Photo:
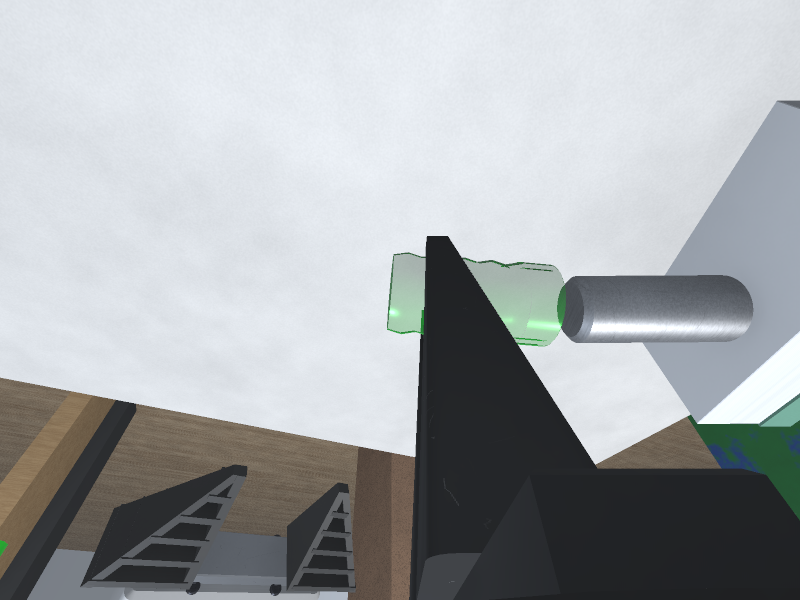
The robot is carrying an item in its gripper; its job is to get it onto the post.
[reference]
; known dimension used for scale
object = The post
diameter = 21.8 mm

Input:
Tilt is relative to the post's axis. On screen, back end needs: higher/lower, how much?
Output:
Lower, 5°

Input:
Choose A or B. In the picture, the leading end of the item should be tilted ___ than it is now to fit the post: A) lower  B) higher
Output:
B

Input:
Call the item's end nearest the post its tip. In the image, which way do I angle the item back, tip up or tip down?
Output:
Tip up

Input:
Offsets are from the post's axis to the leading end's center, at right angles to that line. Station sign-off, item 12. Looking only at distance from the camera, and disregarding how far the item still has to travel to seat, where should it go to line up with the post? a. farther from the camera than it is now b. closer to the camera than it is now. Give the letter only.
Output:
b

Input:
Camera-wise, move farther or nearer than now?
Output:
Nearer

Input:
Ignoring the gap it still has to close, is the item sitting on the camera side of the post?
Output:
No

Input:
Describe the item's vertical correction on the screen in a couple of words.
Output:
Move it down

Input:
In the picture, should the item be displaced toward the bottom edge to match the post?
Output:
Yes

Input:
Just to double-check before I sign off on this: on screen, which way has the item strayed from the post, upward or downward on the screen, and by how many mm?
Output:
Upward, 1.4 mm

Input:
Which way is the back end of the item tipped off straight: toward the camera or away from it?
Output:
The back end is tipped toward the camera.

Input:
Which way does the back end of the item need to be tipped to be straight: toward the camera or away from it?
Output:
The back end needs to be tipped away from the camera.

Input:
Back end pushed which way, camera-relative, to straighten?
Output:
Away from the camera.
